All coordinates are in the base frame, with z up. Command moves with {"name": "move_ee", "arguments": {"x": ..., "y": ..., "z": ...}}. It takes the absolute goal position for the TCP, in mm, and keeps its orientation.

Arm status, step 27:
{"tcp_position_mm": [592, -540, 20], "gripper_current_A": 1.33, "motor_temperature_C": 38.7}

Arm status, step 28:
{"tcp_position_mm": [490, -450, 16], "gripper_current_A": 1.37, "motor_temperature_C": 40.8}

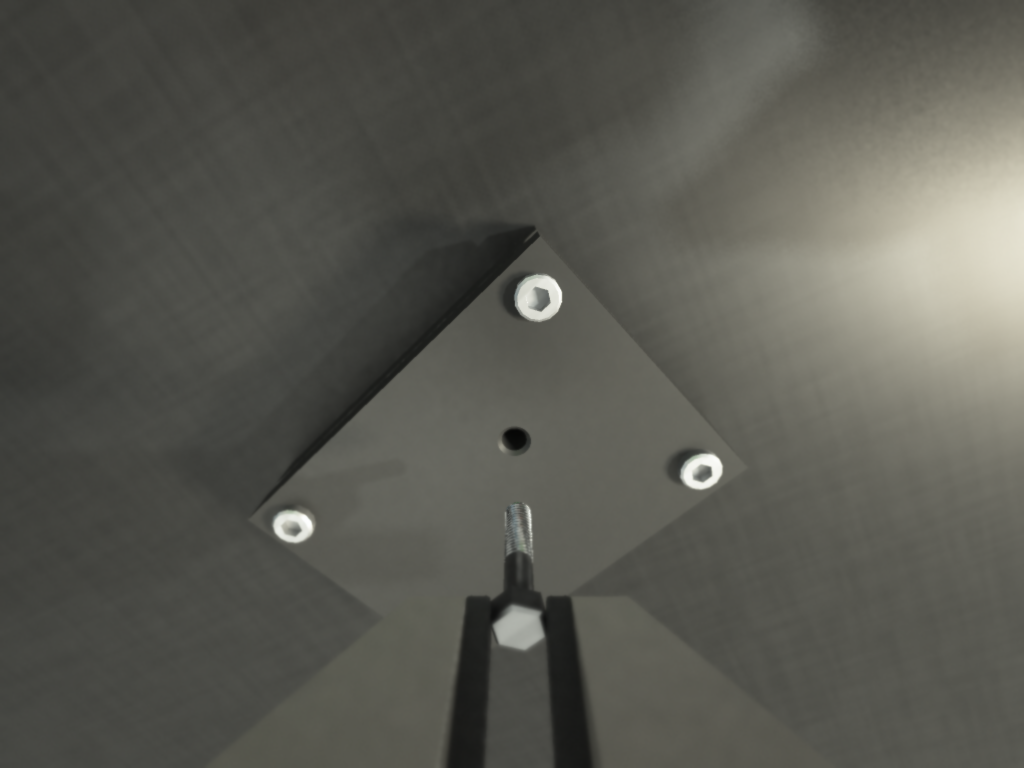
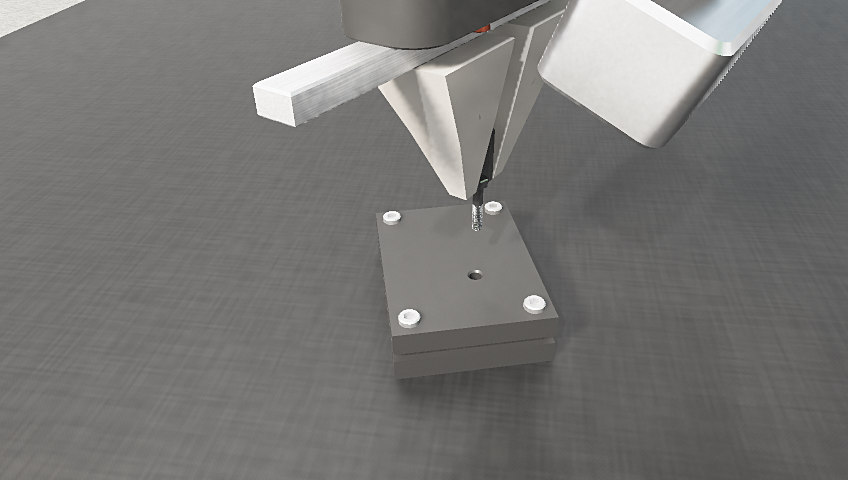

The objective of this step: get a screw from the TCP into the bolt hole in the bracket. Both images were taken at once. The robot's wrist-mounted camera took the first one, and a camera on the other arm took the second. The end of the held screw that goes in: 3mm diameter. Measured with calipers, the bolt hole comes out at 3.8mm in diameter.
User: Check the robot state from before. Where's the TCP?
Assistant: [490, -450, 16]
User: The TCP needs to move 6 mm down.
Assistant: {"name": "move_ee", "arguments": {"x": 490, "y": -450, "z": 10}}
